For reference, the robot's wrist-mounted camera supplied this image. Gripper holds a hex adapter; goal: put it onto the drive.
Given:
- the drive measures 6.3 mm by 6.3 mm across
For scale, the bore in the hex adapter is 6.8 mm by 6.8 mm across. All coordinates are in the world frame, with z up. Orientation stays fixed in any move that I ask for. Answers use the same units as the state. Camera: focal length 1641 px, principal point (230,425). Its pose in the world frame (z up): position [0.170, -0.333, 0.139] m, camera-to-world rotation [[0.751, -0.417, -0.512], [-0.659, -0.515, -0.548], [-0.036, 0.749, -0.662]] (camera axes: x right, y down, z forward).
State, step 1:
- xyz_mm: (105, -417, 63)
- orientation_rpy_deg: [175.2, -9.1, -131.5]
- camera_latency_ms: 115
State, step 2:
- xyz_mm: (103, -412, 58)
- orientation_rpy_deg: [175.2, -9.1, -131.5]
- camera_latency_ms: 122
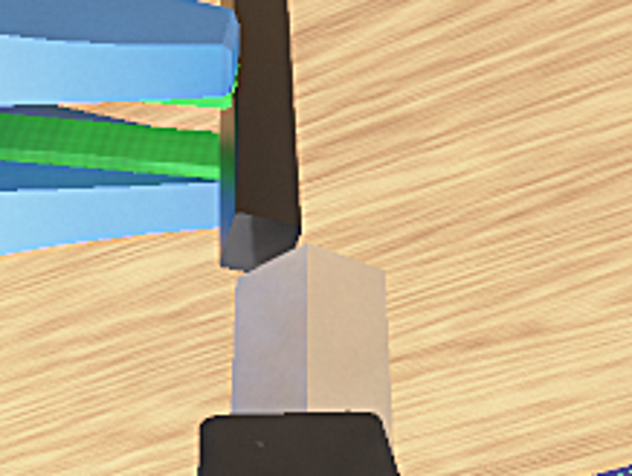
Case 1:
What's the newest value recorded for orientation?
[175.2, -9.1, -131.5]
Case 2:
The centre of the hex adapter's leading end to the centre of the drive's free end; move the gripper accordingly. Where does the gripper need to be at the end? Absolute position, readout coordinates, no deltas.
(99, -409, 51)
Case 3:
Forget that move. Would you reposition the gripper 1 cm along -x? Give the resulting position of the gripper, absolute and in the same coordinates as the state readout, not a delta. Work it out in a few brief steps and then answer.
Now at (103, -412, 58)
Move by (-10, 0, 0)
x: 103 - 10 = 93
y: -412 + 0 = -412
z: 58 + 0 = 58
Answer: (93, -412, 58)
